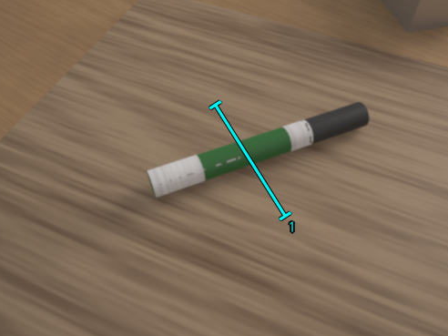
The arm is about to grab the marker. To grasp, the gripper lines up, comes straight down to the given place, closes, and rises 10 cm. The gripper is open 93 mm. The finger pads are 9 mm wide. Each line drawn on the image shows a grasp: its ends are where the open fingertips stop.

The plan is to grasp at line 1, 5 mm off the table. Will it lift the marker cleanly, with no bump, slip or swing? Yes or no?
Yes
